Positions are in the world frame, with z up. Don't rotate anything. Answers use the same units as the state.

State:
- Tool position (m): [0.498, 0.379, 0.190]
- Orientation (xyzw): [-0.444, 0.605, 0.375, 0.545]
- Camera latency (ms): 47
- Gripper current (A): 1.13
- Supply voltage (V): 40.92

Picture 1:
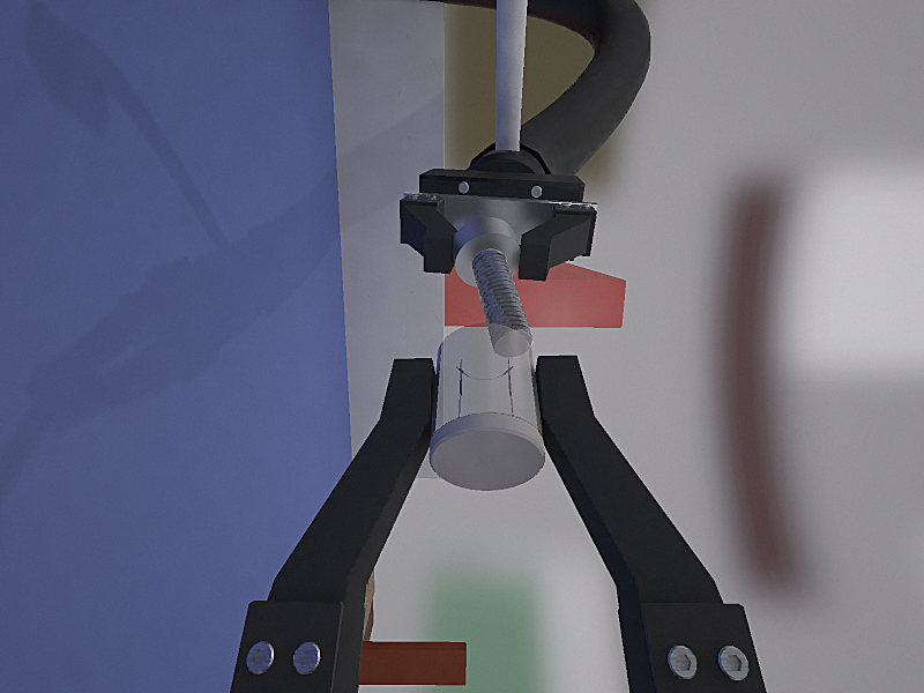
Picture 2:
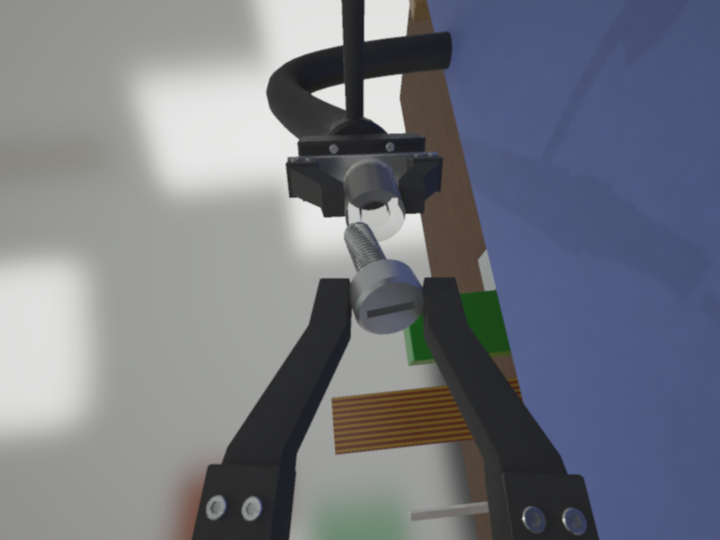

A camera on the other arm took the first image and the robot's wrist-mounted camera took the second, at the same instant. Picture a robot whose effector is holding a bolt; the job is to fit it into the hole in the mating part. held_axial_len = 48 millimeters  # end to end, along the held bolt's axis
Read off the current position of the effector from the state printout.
[0.498, 0.379, 0.190]

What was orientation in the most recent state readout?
[-0.444, 0.605, 0.375, 0.545]
